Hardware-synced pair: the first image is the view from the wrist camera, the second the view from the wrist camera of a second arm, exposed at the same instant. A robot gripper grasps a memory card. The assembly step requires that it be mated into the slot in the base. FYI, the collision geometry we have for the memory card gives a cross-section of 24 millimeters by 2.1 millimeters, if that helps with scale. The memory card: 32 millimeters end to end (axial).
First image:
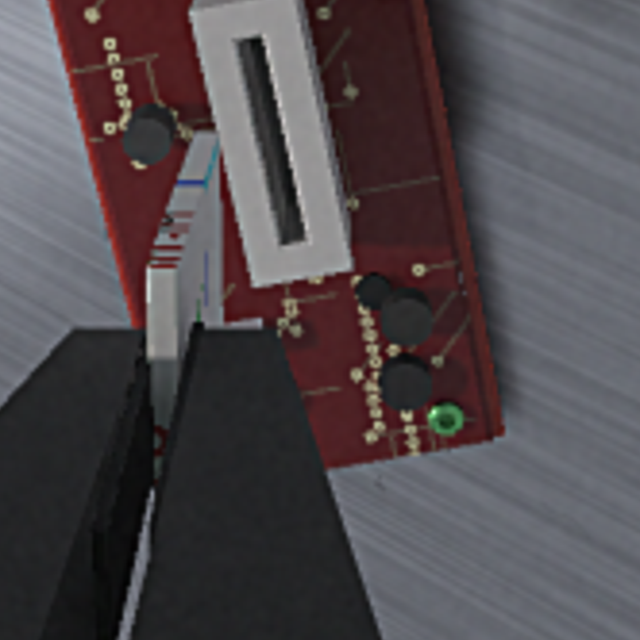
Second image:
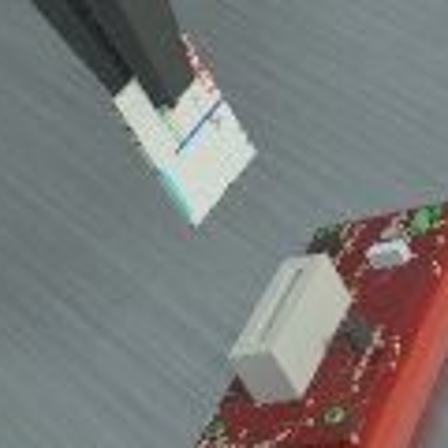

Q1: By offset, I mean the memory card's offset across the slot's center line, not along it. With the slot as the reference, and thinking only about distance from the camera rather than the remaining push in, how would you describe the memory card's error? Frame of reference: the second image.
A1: Closer to the camera than the target
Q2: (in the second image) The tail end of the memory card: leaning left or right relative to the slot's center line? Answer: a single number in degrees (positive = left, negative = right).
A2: 1
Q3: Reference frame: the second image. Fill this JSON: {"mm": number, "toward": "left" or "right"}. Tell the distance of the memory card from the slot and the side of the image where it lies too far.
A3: {"mm": 2.9, "toward": "right"}
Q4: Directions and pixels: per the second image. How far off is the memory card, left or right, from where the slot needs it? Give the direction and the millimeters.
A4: 2.9 mm right
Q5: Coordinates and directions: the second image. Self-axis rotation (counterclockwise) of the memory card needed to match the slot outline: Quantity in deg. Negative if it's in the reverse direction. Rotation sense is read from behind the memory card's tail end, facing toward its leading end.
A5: 11
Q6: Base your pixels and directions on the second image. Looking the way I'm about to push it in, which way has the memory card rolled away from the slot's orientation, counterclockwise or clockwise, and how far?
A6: Clockwise, 11°.
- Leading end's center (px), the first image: [210, 258]
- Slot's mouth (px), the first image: [272, 143]
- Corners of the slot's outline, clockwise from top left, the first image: [236, 41], [262, 36], [307, 242], [282, 247]
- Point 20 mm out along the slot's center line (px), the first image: [264, 210]
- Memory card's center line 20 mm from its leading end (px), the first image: [185, 354]
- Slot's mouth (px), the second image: [277, 303]
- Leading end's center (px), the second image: [224, 189]
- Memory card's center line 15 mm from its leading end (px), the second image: [188, 133]
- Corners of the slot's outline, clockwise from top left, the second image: [292, 269], [303, 267], [262, 340], [251, 342]
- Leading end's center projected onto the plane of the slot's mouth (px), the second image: [292, 303]
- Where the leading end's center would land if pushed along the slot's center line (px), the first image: [233, 145]
